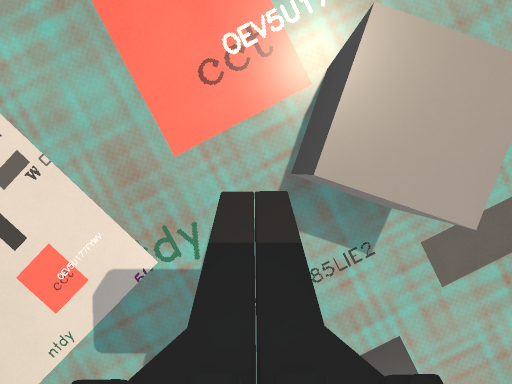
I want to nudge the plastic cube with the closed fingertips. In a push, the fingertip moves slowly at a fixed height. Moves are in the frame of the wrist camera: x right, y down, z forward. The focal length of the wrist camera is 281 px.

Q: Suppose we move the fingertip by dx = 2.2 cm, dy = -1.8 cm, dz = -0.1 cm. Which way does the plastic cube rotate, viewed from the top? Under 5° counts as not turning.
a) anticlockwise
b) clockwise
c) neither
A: b

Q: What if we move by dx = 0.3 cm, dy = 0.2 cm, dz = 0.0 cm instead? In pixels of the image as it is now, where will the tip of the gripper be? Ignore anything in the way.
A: (266, 232)

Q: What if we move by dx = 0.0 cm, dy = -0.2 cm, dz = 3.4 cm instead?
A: (255, 208)
